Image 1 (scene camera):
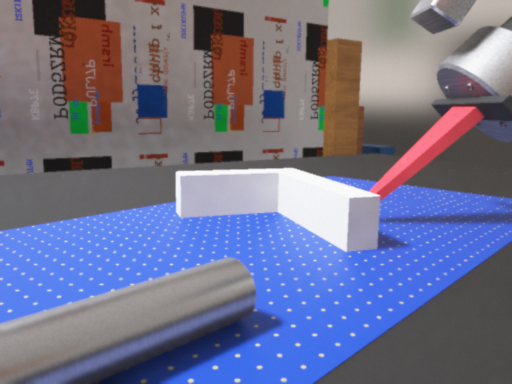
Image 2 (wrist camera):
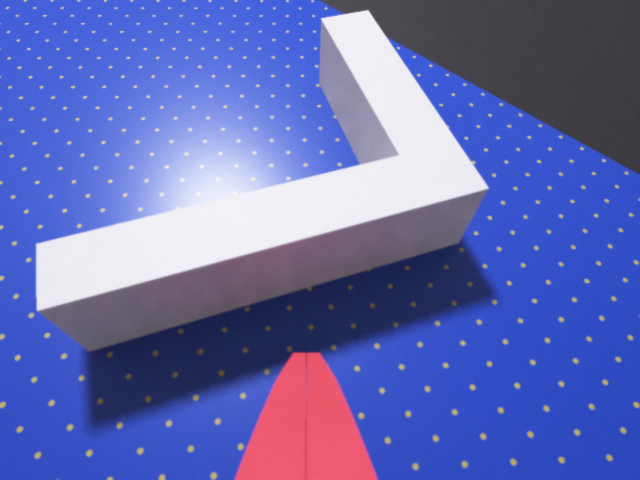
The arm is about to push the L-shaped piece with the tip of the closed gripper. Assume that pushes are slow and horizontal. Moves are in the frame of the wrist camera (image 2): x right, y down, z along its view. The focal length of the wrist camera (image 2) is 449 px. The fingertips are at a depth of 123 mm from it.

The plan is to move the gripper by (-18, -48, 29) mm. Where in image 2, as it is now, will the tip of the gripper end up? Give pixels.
(255, 197)

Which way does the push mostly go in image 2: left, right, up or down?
up

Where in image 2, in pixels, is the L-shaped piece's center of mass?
(320, 185)

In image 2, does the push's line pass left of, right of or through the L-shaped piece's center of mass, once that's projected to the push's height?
Left of it

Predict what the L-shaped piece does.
It slides, and turns clockwise by about 20° (seen from above).
